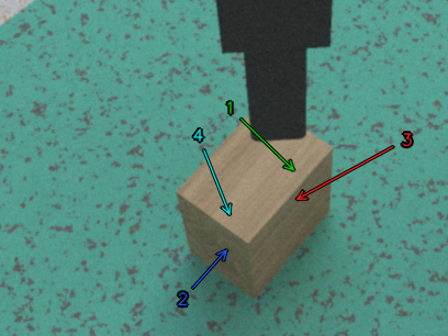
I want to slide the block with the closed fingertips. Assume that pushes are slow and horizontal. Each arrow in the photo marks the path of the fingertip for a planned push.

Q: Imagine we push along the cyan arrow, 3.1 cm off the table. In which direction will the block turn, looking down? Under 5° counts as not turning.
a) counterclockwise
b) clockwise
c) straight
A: a
